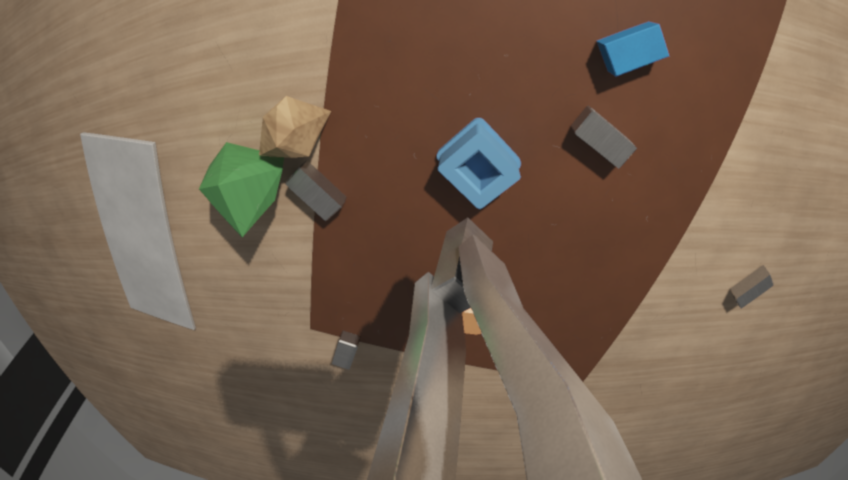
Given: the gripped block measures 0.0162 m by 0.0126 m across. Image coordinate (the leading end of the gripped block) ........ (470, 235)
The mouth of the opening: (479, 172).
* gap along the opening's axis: 0.0541 m
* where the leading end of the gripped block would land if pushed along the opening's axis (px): (471, 180)
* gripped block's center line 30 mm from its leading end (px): (459, 285)
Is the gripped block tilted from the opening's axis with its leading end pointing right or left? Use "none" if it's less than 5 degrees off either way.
right
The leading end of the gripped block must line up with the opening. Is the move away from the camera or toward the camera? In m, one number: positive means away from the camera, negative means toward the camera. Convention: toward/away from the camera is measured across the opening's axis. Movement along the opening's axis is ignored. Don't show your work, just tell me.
-0.0045
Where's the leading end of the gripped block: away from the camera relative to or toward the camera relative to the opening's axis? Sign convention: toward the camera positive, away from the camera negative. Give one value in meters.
-0.0045
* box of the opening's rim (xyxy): [457, 152, 501, 192]
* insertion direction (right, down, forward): [0.10, -0.56, 0.82]
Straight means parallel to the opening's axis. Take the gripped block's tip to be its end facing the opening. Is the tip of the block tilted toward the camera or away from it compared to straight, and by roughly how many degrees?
Toward the camera, 6°
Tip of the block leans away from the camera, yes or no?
No
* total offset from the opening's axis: 0.0065 m
